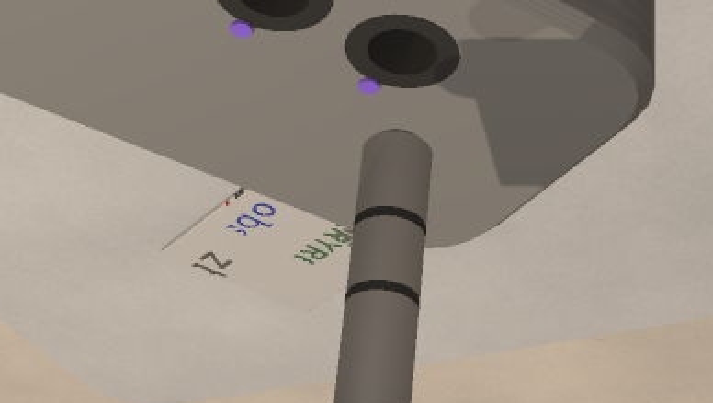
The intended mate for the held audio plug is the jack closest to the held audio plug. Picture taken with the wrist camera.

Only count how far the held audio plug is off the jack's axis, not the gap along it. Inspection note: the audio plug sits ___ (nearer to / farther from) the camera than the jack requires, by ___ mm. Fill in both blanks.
Farther from, 2 mm
